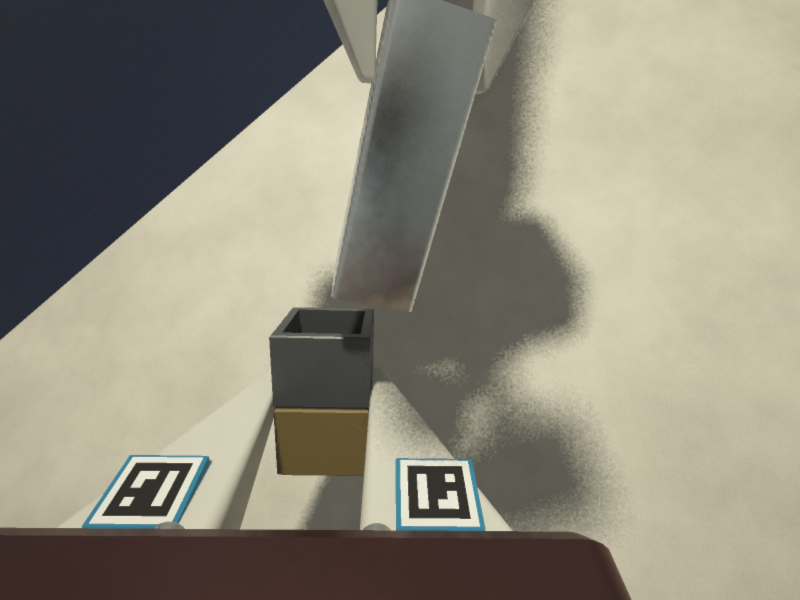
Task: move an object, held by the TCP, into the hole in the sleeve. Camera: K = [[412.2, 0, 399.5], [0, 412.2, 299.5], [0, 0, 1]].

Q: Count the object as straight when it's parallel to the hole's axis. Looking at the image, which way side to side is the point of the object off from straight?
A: Left
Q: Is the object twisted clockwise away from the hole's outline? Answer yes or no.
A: No
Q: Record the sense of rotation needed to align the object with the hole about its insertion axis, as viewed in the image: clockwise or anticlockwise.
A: clockwise
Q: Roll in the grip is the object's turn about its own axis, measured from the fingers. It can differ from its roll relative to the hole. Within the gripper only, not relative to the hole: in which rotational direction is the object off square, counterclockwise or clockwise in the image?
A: Clockwise
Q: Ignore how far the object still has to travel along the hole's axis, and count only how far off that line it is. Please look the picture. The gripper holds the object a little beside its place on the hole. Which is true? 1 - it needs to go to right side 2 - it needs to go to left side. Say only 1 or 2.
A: 2
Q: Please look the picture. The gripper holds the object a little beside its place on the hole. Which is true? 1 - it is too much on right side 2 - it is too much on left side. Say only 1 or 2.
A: 1
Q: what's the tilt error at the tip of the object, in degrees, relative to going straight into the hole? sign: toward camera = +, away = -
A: -9°
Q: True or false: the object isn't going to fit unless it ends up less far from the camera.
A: False
